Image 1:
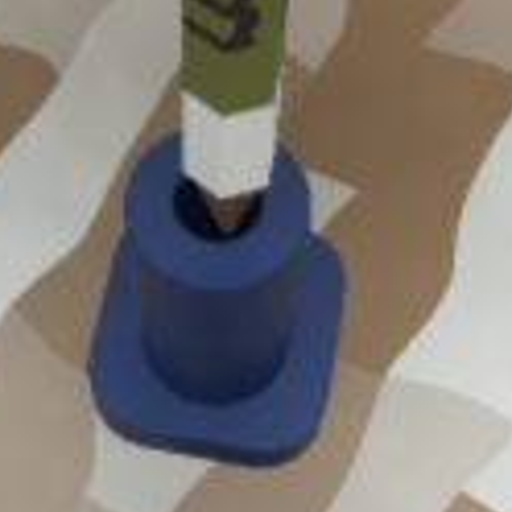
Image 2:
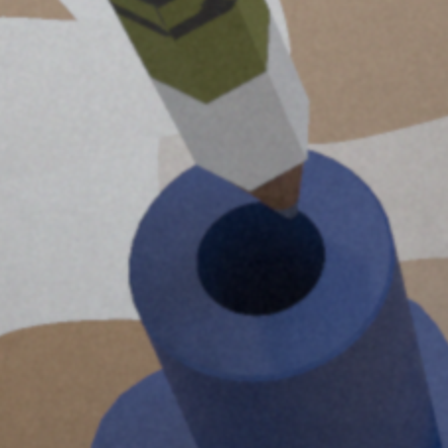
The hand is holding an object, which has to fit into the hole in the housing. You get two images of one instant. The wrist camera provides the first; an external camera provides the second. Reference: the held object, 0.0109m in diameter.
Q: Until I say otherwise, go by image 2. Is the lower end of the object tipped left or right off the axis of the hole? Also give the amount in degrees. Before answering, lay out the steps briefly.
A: Lower end at [290, 212]
30 mm back along its center line: [211, 46]
If it were straight, that would be at [235, 29]
The difference has a component of 28.3 px left
At about 12.74 px/mm, that's 28.3 / 12.74 = 2.2 mm
Its rear end leans asin(2.2 / 30) = 4° that way, so its lower end points right
Final answer: Right, 4 deg
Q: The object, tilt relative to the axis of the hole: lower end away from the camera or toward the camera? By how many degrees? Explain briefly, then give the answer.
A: If it were straight, the object would be seen about 30° from end-on
It's seen about 29° from end-on
Its rear end leans 30 - 29 = 1° toward the camera, so its lower end points away from the camera
Final answer: Away, 1 deg
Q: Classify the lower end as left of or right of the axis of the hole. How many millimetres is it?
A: Right, 3.8 mm
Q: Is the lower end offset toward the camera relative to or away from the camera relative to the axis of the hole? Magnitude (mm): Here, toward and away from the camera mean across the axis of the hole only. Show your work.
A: Image 2: lower end at [290, 212], hole at [260, 258]
Image 1: lower end at [227, 228], hole at [218, 201]
Let g be the gap along the axis, d the offset away from image 2's camera, and s the offset to the right in image 2
s ≈ 3.8 mm
In image 2 it looks 3.1 mm out along the axis: 0.49 g + 0.87 d - 0.01 s = 3.1
In image 1 it looks -3.4 mm out along the axis: 0.47 g - 0.32 d - 0.82 s = -3.4
Solving: g = 1.3 mm, d = 2.9 mm
Final answer: Away, 2.9 mm
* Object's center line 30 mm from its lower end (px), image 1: [233, 78]
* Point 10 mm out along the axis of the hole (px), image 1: [218, 162]
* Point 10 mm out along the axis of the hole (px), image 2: [242, 204]
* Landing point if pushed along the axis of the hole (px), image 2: [293, 220]
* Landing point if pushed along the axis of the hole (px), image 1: [227, 234]
